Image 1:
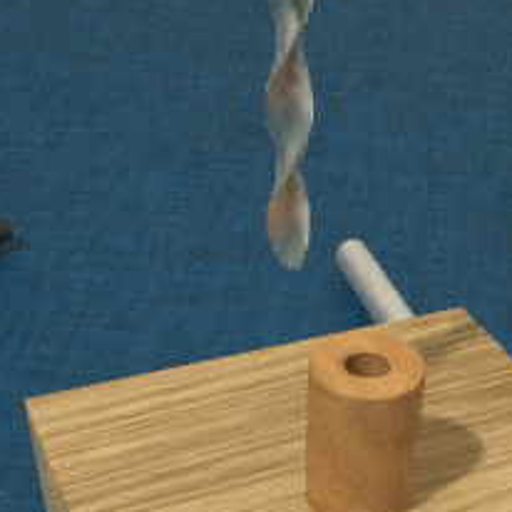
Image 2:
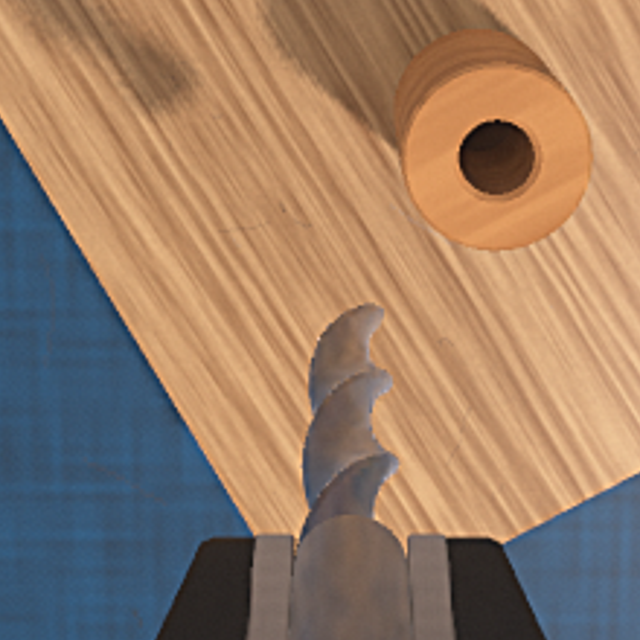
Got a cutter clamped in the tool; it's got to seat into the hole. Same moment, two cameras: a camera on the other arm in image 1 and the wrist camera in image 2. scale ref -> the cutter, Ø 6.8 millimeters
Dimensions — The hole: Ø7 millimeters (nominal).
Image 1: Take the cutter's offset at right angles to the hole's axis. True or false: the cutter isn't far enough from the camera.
False
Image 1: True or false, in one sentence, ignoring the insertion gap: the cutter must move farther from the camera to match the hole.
False, it must not move farther from the camera.
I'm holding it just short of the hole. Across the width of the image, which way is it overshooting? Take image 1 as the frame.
To the left.
